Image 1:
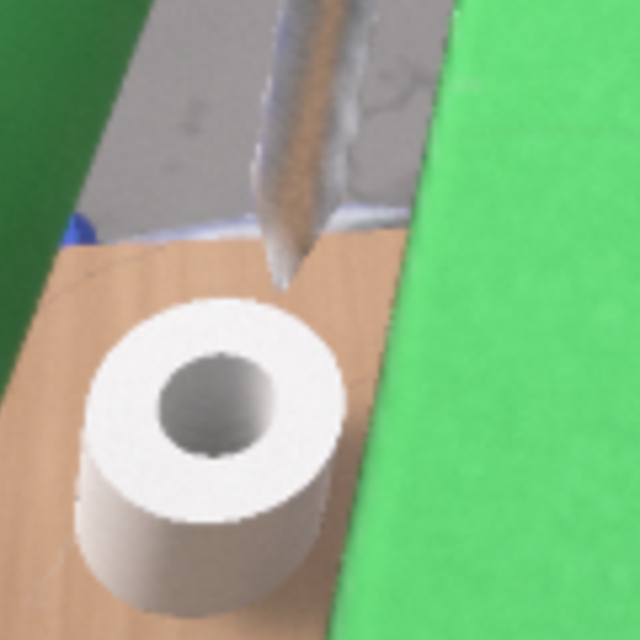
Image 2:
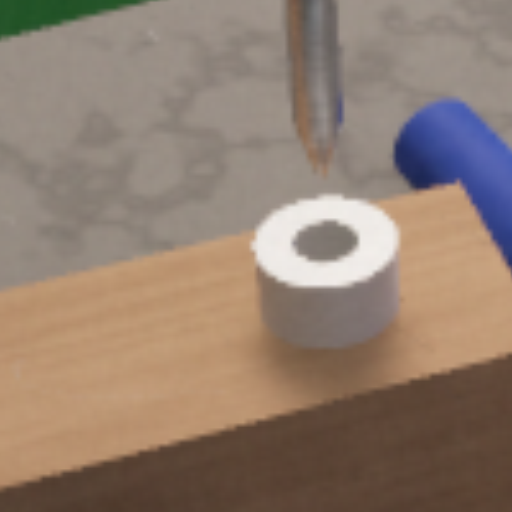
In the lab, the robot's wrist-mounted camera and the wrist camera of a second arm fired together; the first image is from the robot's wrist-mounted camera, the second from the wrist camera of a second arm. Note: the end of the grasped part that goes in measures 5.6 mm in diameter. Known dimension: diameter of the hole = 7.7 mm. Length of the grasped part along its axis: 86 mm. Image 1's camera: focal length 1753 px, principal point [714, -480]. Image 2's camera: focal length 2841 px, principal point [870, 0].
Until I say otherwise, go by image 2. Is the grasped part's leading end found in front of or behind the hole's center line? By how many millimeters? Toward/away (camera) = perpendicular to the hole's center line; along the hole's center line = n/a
In front, 3 mm

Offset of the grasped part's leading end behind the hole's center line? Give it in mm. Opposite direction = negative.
-3

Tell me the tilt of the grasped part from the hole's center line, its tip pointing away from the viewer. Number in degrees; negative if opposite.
0.0
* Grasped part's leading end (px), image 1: [281, 286]
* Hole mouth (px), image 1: [218, 404]
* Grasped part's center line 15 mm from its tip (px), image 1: [312, 107]
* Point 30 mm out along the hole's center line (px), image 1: [273, 55]
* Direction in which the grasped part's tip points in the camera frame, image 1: [-0.22, 0.88, 0.41]
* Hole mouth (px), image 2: [326, 241]
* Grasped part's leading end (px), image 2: [321, 177]
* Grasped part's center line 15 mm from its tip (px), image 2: [314, 69]
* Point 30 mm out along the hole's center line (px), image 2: [312, 29]
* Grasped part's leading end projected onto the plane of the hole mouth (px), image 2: [326, 256]
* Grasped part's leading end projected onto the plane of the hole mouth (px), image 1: [259, 410]
